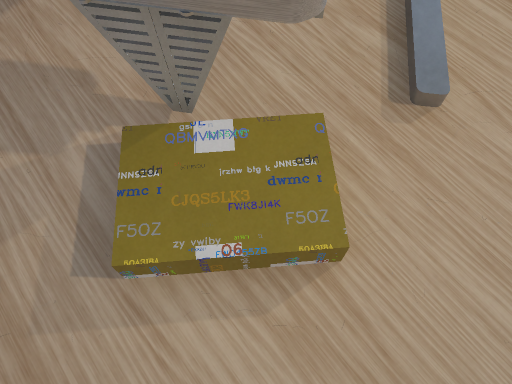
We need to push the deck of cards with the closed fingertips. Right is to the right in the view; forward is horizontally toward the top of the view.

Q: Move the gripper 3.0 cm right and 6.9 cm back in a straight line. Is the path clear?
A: No.
